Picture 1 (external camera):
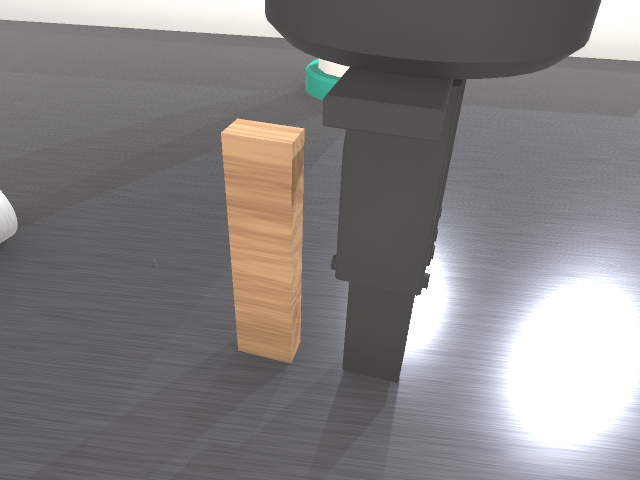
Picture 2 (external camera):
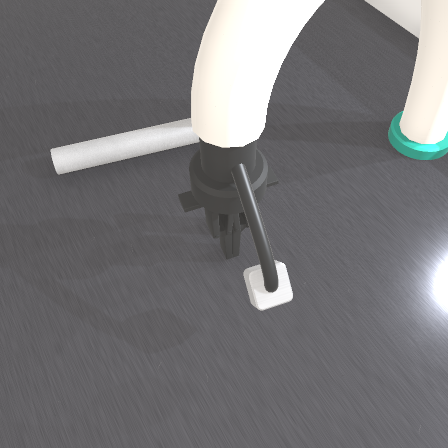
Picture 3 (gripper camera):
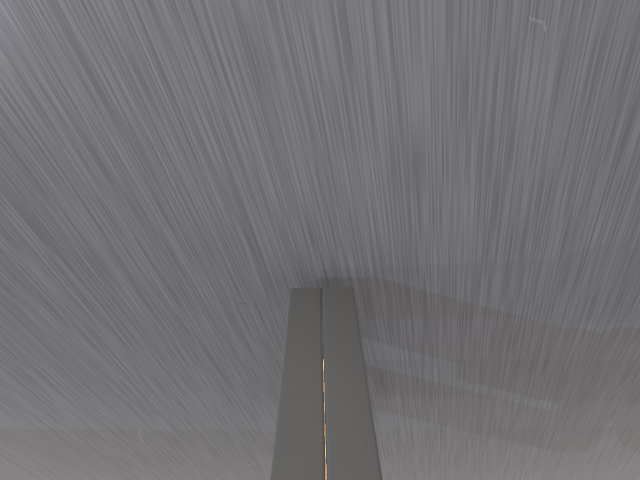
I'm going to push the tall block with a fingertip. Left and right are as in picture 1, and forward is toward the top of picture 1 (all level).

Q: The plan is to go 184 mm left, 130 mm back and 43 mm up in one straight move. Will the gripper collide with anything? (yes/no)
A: yes
